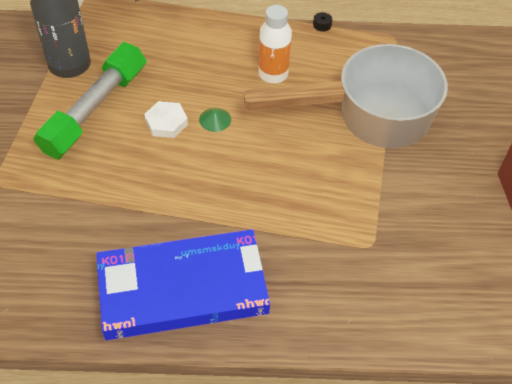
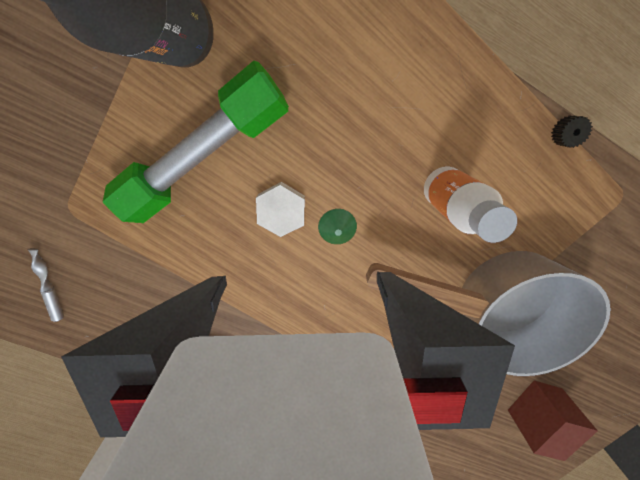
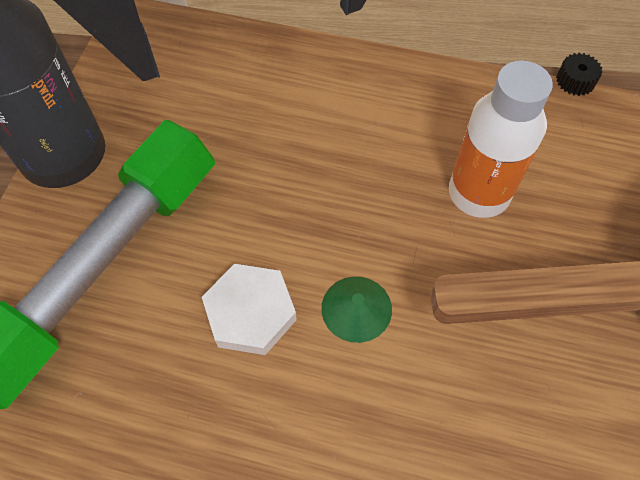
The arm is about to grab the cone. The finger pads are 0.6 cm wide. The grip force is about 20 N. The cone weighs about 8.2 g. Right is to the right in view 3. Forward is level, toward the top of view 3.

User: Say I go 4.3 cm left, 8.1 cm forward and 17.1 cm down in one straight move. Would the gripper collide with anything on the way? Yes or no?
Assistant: Yes
